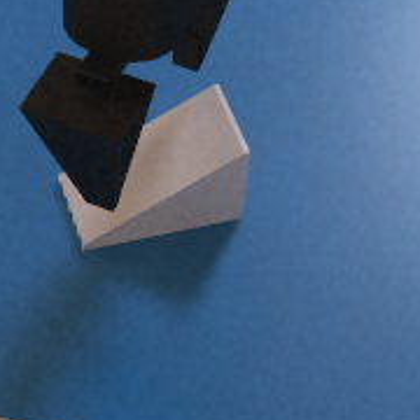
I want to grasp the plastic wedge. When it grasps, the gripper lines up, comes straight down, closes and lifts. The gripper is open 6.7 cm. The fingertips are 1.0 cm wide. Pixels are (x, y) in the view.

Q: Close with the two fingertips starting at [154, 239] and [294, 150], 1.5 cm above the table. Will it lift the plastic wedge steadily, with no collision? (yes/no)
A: no
